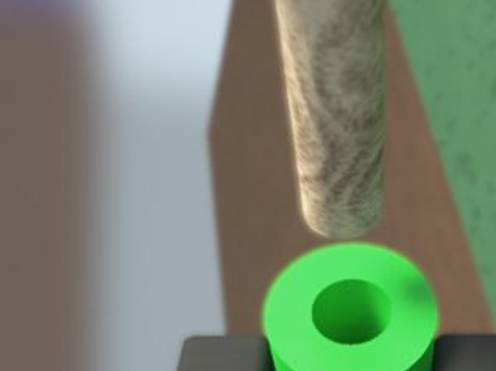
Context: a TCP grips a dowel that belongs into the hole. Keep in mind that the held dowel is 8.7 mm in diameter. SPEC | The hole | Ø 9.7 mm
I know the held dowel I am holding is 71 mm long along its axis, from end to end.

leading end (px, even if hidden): (343, 216)
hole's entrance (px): (351, 310)
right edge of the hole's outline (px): (392, 308)
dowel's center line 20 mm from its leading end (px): (334, 58)
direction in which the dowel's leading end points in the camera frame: [-0.02, 0.62, 0.78]
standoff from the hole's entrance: 11.3 mm
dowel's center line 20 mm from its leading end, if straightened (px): (334, 58)
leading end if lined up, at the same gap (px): (348, 249)
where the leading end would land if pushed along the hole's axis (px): (347, 278)
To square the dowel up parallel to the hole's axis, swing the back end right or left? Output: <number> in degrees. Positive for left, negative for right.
0
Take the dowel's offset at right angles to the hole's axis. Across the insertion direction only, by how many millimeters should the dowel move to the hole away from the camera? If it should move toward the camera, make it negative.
-4.9 mm
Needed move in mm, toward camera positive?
4.9 mm
